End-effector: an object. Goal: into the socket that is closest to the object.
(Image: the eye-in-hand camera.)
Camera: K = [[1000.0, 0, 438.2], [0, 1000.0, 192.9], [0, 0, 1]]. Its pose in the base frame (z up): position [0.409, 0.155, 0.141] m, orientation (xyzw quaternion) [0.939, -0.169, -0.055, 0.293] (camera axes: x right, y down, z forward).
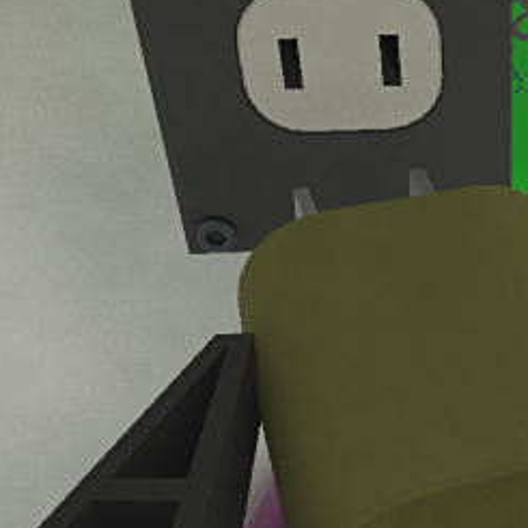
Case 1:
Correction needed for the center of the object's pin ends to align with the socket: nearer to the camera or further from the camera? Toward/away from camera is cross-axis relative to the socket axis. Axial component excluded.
nearer
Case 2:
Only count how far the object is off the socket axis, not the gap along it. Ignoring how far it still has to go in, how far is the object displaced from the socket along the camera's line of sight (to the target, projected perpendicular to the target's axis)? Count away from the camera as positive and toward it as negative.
+3 mm
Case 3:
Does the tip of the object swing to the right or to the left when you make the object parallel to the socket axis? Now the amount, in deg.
right, 18°
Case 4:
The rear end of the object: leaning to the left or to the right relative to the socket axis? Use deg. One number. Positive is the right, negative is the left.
18
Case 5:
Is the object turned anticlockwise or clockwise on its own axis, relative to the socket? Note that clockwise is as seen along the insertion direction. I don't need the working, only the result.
clockwise
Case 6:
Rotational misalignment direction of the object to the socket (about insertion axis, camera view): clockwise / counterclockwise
clockwise
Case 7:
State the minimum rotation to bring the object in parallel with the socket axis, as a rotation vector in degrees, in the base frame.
[-7, -17, 0]
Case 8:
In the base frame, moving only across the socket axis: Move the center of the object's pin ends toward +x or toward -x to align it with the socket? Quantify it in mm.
-x, 2 mm
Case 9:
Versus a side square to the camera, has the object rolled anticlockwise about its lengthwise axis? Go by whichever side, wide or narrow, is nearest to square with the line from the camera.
no
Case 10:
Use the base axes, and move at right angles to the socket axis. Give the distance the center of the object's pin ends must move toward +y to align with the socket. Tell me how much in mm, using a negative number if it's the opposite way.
5
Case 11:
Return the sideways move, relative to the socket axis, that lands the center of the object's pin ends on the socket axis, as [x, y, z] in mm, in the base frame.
[-2.3, 5.1, 0.0]
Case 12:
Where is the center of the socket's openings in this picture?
(340, 62)
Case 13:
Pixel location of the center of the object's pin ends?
(359, 201)
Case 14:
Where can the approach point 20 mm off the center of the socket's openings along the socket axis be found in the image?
(325, 146)
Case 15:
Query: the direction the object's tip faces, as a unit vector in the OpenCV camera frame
[-0.31, -0.55, 0.78]
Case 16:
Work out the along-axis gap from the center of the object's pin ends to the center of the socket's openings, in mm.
25 mm
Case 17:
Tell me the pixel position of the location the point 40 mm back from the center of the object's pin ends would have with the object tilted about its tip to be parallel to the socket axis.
(322, 504)
